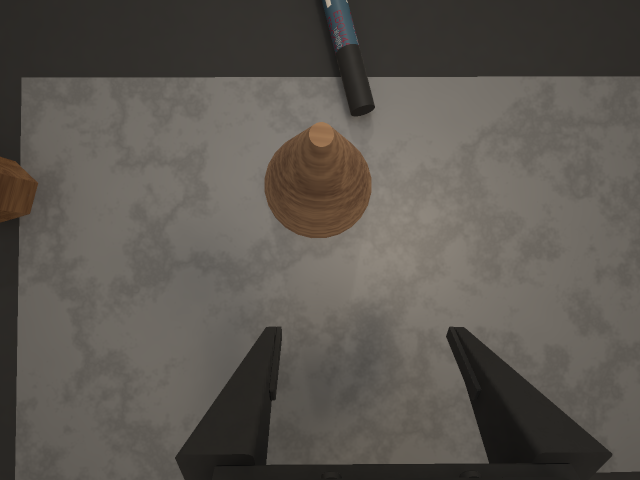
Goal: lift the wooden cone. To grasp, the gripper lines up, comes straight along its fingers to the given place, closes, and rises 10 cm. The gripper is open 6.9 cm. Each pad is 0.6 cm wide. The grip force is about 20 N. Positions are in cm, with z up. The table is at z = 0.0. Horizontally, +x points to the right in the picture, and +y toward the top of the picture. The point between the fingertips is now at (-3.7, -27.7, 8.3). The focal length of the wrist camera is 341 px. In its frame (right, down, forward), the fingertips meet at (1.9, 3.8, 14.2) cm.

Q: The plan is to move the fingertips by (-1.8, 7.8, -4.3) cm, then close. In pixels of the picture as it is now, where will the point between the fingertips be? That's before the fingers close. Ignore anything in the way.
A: (320, 168)

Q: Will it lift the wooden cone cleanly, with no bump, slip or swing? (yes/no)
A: yes

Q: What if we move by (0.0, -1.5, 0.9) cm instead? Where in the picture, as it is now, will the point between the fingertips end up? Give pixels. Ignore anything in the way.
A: (368, 374)

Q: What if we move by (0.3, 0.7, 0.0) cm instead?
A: (372, 315)

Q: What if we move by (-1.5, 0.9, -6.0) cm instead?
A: (325, 291)

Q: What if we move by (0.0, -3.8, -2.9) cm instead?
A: (356, 394)

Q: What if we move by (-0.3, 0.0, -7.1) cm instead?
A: (343, 304)

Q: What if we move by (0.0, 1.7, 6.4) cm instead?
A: (406, 321)

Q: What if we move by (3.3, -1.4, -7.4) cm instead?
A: (399, 325)
